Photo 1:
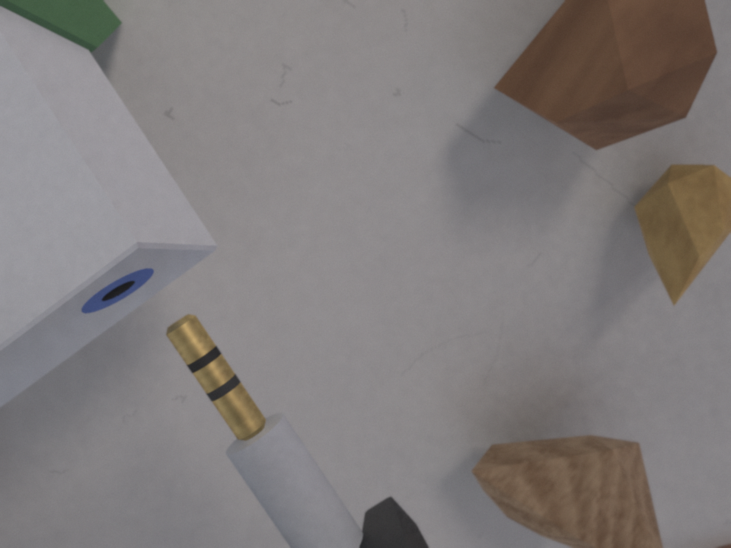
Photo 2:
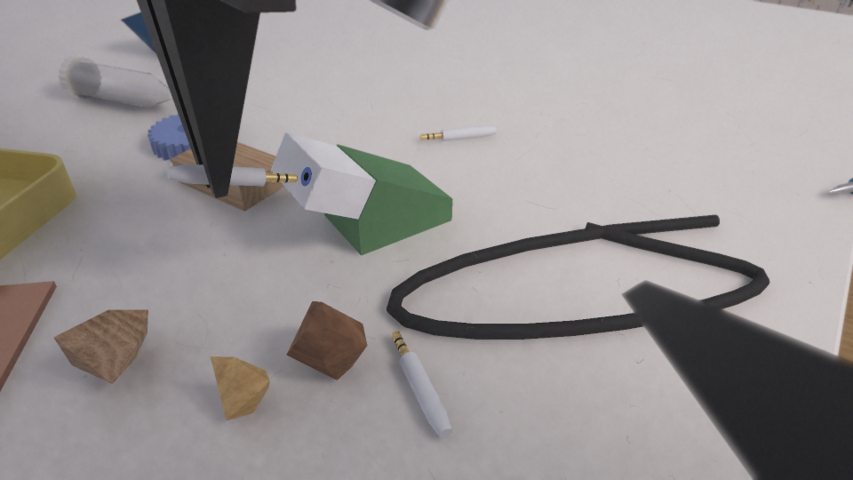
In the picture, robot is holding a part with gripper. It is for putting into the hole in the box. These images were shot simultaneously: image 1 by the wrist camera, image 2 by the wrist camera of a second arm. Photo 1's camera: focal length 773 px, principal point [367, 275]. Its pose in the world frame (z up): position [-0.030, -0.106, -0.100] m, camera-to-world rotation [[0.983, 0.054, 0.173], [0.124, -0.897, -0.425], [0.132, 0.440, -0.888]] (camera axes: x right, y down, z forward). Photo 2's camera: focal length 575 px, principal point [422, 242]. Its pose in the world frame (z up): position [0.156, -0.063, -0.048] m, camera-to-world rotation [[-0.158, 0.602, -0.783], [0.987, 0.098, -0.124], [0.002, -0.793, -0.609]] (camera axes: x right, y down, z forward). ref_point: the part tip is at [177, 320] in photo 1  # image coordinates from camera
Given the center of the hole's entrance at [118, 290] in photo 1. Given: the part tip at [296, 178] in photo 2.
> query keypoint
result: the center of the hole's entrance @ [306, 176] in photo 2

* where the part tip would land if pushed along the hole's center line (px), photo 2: [309, 181]
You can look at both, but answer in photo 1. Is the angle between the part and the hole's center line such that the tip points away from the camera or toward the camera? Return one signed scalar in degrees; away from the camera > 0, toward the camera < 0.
-12
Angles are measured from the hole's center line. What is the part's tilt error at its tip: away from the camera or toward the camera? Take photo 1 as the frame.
The tip is off by 12° toward the camera.
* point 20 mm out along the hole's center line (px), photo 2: [262, 166]
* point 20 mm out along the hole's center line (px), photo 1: [225, 457]
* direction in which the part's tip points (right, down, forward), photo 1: [-0.53, -0.84, -0.12]
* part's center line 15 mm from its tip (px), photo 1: [259, 441]
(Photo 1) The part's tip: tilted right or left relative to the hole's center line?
left
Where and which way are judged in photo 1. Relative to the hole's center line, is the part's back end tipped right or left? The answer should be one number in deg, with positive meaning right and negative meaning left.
2
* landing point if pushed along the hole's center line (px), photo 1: [146, 271]
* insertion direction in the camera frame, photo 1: [-0.56, -0.83, 0.08]
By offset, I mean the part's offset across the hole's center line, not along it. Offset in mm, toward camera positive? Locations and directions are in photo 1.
1 mm
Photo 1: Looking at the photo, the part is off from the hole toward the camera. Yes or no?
Yes
